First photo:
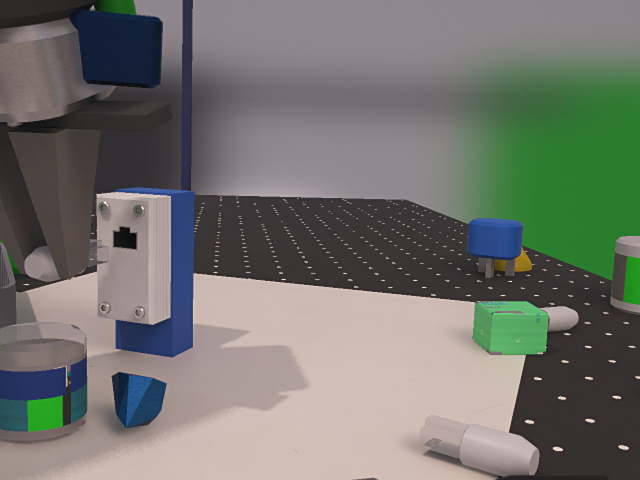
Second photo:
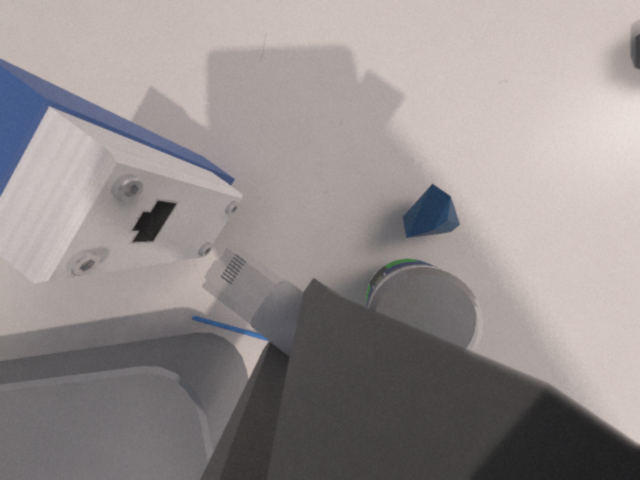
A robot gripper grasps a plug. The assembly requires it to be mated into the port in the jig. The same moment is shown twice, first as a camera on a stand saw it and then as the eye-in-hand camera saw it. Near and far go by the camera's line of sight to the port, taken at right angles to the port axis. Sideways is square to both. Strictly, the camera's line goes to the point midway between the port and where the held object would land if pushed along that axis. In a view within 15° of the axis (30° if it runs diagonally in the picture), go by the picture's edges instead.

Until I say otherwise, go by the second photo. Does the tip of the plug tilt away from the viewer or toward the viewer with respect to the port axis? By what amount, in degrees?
0°
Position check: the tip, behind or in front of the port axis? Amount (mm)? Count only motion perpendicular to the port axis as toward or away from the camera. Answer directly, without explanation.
behind, 2.8 mm
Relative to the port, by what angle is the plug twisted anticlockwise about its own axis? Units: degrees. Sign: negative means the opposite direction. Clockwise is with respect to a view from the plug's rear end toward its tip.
0
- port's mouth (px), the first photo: (124, 240)
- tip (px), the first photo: (97, 252)
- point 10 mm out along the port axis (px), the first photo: (110, 242)
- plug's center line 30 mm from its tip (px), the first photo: (47, 263)
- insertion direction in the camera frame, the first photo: [0.34, -0.12, 0.93]
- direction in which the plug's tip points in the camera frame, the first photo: [0.34, -0.12, 0.93]
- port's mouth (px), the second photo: (155, 221)
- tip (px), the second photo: (220, 265)
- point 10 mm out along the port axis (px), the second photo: (185, 245)
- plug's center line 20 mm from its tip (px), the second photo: (283, 313)
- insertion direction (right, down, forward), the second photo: [-0.81, -0.58, 0.10]
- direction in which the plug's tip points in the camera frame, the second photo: [-0.81, -0.58, 0.10]
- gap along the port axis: 19.0 mm
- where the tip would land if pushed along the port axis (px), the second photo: (163, 222)
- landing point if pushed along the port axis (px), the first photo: (124, 246)
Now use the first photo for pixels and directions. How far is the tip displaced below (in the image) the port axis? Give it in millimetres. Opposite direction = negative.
2.9
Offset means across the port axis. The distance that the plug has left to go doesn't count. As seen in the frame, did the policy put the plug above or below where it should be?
Below
